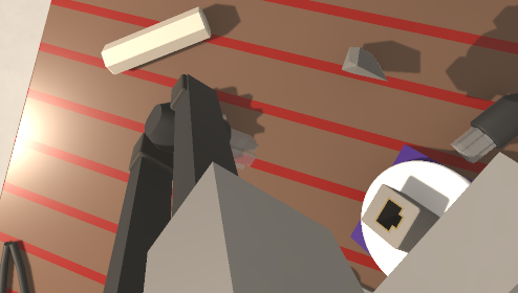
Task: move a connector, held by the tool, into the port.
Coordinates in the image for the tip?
[247, 152]
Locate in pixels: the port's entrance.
[388, 214]
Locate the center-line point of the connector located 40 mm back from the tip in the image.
[160, 122]
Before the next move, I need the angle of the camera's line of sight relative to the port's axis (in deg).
32 degrees
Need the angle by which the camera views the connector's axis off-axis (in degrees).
50 degrees
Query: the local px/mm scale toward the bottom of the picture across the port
2.2
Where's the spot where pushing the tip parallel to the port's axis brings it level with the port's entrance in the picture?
[383, 208]
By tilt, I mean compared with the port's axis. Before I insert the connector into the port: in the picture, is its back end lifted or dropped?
Dropped
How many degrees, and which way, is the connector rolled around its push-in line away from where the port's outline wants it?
9° clockwise.
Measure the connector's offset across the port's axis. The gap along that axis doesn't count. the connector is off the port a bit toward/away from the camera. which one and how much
away, 3.5 mm
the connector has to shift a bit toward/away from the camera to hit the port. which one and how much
toward, 3.5 mm
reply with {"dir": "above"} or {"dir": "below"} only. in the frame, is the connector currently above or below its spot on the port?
{"dir": "above"}
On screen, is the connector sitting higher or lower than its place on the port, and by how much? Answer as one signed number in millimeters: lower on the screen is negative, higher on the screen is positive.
+1.6 mm
